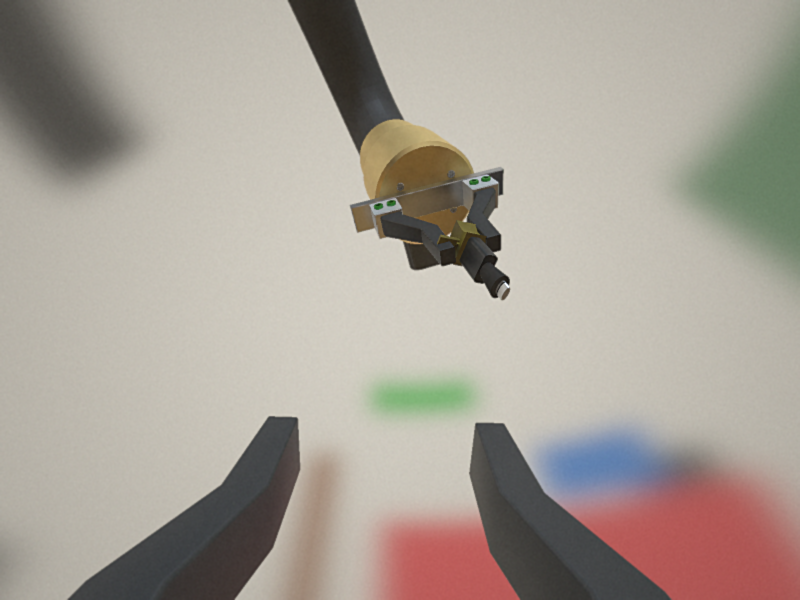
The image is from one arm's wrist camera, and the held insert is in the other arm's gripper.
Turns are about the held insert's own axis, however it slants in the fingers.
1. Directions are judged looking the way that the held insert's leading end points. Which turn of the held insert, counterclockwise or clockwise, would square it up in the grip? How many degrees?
clockwise, 27°
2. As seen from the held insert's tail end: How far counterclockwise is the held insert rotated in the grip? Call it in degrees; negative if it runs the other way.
27
